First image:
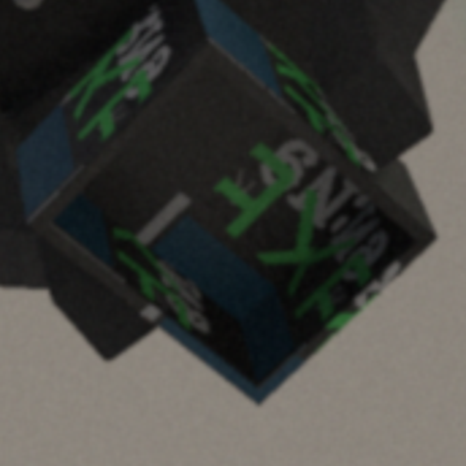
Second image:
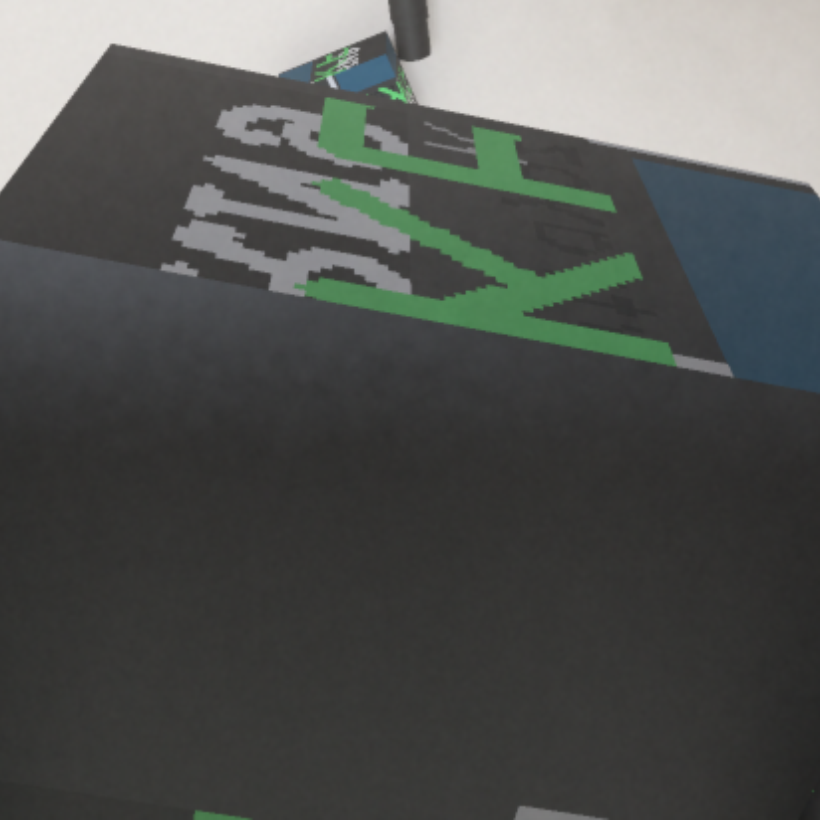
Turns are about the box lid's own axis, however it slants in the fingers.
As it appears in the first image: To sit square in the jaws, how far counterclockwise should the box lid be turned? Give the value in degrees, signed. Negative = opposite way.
-10

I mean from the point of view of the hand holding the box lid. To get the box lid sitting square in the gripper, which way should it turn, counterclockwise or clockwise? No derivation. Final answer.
Counterclockwise

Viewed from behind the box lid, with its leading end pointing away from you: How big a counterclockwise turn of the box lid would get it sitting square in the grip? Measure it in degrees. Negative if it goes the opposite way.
10
